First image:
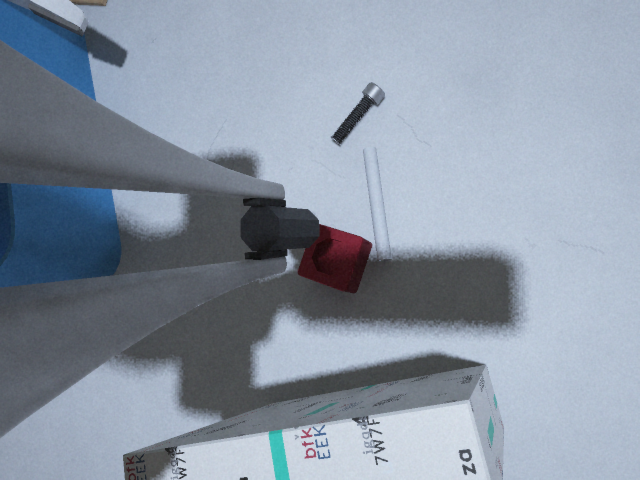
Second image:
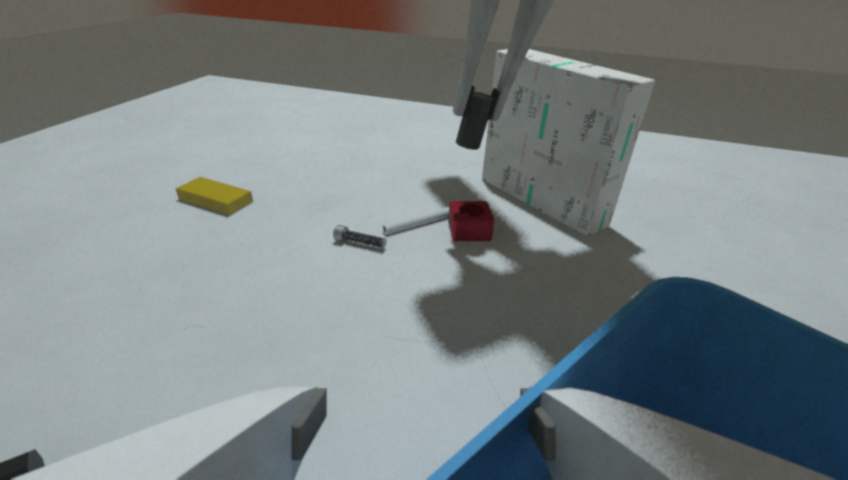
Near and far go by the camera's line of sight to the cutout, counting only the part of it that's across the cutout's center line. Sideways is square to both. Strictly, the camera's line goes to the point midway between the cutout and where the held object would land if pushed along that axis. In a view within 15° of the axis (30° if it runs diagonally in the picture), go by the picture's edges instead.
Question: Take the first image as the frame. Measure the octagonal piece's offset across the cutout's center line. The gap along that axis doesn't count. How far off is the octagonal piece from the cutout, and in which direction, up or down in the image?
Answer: 5.6 mm up
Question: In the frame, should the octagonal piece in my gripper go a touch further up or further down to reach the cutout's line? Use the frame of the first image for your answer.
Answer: down
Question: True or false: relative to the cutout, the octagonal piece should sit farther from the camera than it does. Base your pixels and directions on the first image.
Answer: True
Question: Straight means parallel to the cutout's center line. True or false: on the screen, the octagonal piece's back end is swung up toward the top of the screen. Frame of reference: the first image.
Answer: False
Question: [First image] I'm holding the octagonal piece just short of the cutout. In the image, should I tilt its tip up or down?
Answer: Down
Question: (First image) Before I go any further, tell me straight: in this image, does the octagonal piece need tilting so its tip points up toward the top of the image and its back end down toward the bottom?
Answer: No
